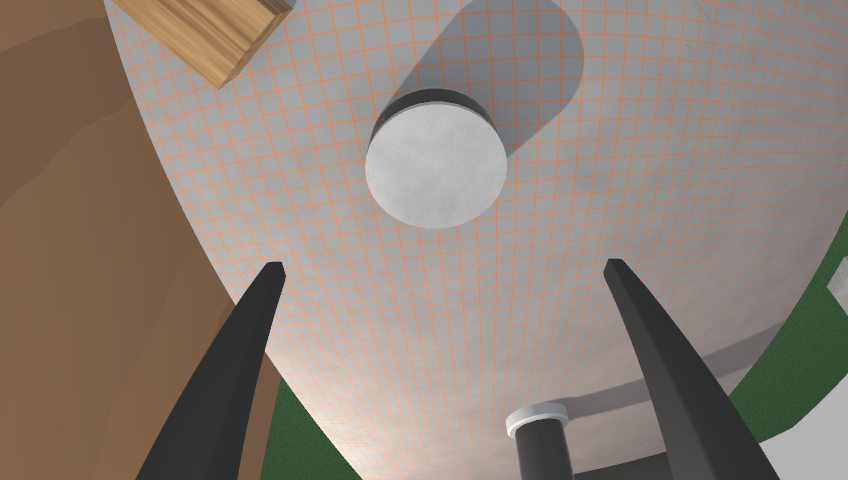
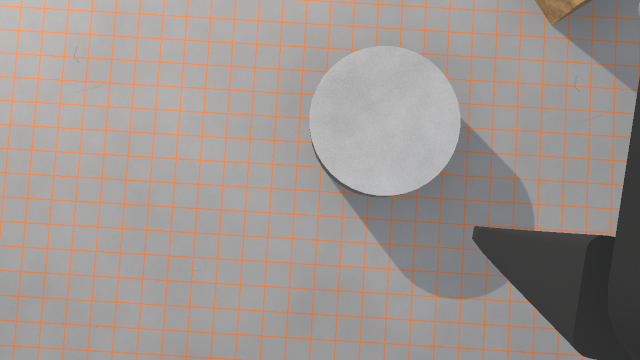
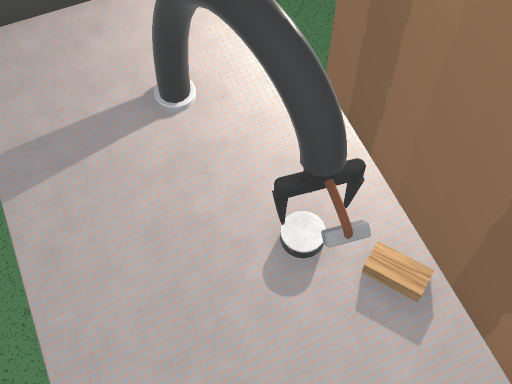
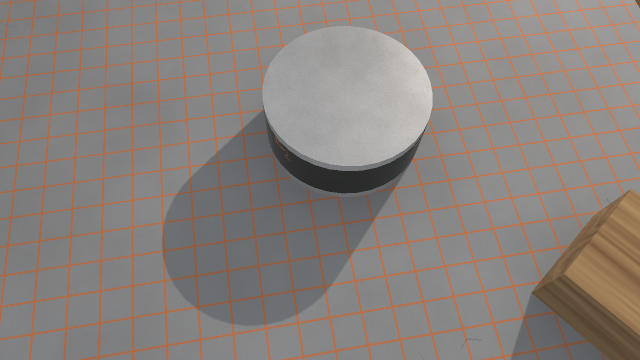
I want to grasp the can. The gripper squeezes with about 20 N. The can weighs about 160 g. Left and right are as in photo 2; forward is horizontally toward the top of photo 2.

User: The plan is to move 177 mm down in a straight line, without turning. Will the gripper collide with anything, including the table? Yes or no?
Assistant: Yes
